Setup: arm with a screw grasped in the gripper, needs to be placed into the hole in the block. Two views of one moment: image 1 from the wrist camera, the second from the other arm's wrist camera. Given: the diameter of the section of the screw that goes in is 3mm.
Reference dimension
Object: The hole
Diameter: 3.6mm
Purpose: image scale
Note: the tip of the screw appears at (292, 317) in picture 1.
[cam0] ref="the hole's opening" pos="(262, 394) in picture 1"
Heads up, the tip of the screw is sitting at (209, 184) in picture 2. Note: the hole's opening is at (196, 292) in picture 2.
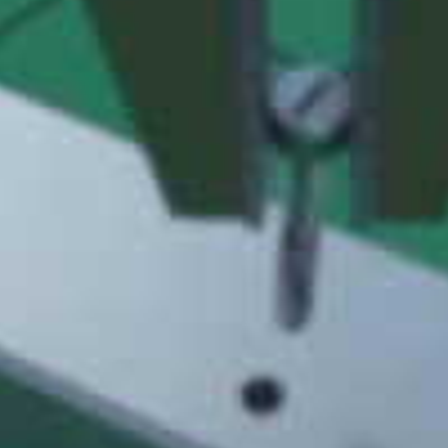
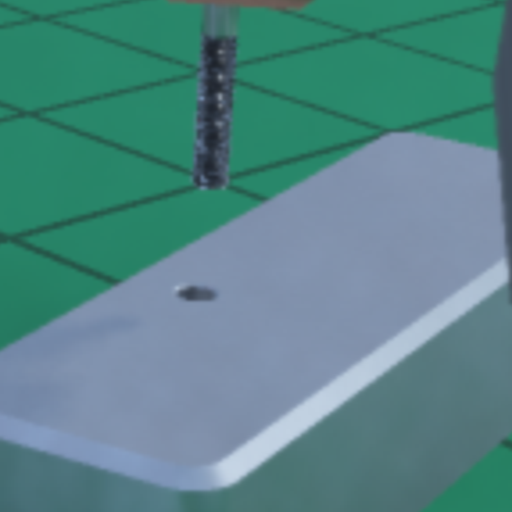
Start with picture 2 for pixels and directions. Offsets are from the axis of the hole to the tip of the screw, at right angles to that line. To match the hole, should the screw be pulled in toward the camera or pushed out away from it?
Pushed out

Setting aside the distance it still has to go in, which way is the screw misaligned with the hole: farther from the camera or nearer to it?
Nearer

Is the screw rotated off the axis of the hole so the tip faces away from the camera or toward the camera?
Away

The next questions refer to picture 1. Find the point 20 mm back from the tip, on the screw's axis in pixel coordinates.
(307, 143)

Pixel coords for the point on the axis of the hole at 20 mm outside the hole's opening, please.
(257, 246)

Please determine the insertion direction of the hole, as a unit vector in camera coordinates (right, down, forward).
[-0.01, 0.54, 0.84]

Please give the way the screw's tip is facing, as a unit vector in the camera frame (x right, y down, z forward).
[-0.06, 0.54, 0.84]

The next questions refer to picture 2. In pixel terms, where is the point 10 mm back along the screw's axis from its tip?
(217, 65)

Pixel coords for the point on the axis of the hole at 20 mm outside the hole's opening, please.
(211, 58)

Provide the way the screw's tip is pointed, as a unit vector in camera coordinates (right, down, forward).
[-0.05, 0.87, 0.48]

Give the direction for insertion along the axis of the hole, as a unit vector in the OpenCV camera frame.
[-0.06, 0.90, 0.44]

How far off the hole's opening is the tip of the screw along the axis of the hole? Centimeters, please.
1.0 cm

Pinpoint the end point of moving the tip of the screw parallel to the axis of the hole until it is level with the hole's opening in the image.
(202, 303)

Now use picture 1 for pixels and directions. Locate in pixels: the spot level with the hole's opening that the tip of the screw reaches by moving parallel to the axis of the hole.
(292, 389)
